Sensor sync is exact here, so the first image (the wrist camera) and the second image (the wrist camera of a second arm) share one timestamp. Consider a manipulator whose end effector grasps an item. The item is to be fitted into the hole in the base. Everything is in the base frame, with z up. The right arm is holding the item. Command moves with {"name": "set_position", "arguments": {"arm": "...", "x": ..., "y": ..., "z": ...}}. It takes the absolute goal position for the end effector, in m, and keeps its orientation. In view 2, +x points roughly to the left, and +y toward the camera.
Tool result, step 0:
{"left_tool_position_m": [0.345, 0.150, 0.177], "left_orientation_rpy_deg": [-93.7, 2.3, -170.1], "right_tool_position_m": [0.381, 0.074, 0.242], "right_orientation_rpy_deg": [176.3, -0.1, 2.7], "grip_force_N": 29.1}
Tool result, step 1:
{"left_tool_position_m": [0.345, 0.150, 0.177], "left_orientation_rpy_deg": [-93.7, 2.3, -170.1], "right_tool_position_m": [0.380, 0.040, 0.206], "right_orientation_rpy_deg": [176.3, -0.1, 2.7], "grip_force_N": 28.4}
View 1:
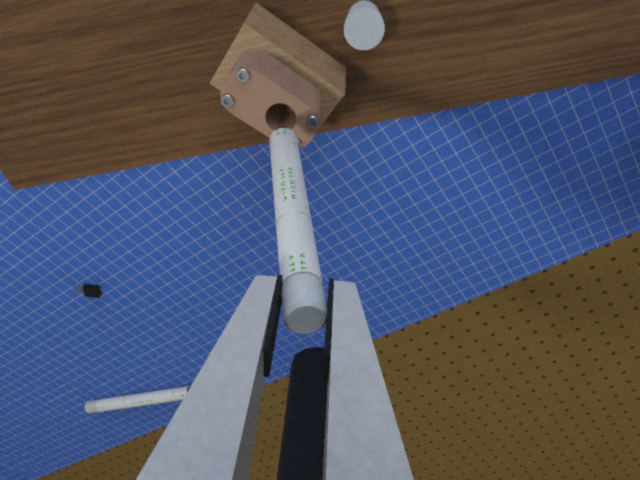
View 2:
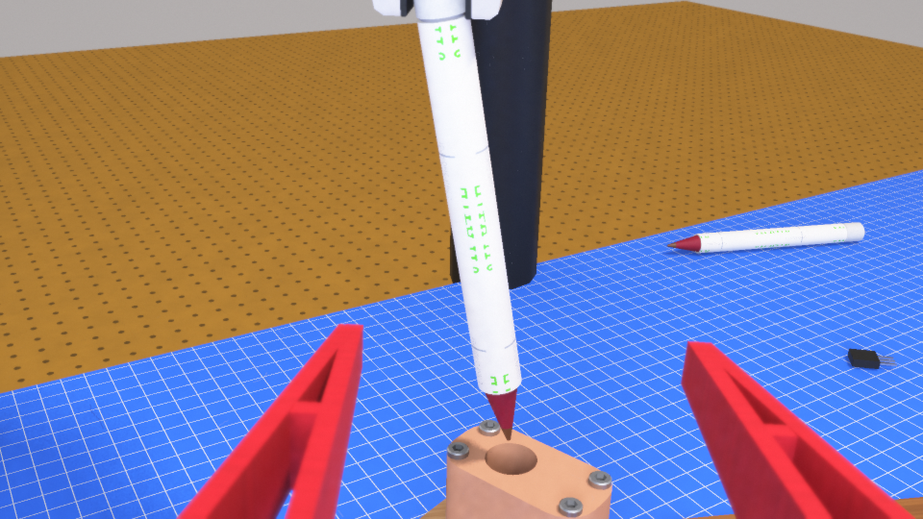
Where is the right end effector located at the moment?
[0.380, 0.040, 0.206]
